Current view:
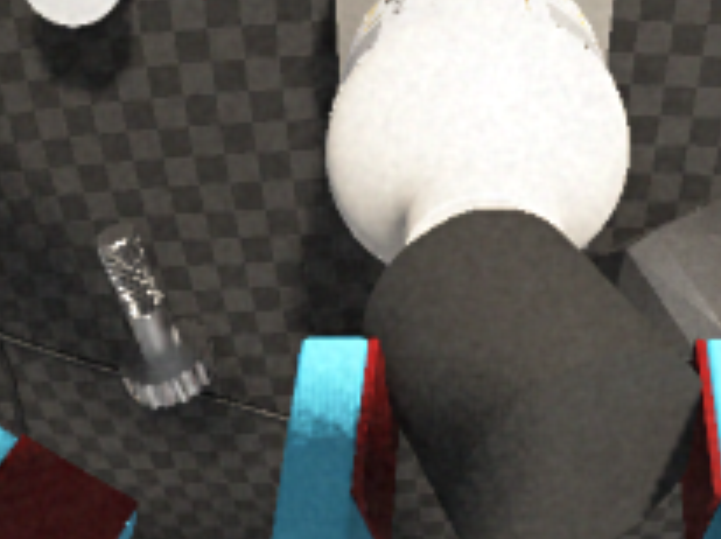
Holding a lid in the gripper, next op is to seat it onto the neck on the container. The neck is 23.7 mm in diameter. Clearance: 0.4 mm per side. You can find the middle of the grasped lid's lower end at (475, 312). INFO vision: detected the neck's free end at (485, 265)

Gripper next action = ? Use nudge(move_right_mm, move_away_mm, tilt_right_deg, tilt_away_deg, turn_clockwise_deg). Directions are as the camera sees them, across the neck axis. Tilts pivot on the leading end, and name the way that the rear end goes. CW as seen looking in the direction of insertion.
nudge(1.7, 10.0, -20, 2, 0)
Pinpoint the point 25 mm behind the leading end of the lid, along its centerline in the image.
(577, 456)
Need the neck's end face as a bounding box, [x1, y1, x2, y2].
[406, 198, 563, 325]
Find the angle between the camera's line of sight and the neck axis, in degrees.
36°
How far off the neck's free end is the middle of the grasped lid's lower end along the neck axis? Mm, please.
22.7 mm
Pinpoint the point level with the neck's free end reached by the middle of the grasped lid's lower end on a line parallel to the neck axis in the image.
(469, 206)
